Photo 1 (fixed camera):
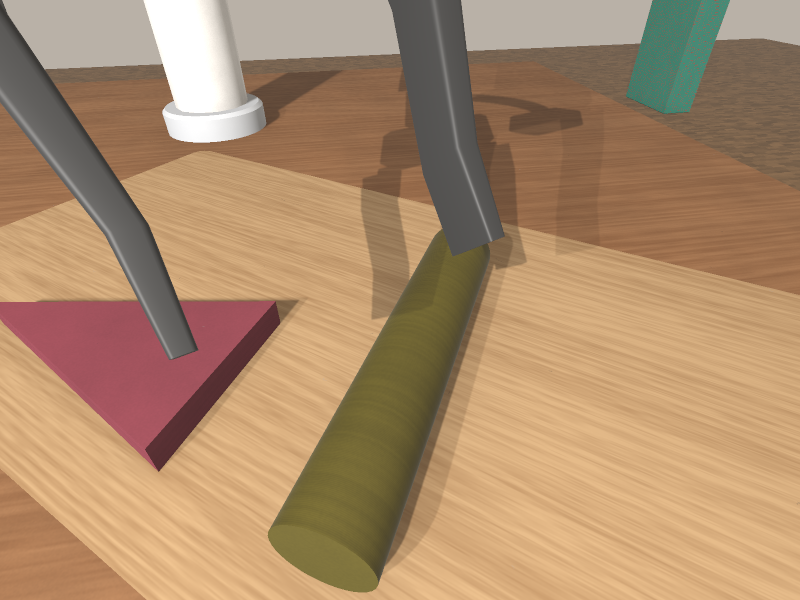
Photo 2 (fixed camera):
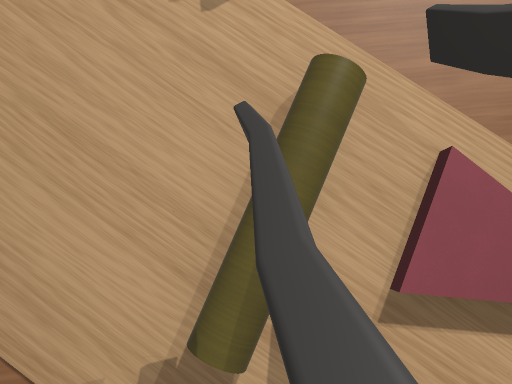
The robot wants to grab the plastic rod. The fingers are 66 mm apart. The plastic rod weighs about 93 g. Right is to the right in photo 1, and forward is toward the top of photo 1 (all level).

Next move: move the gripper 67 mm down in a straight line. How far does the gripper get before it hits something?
About 48 mm
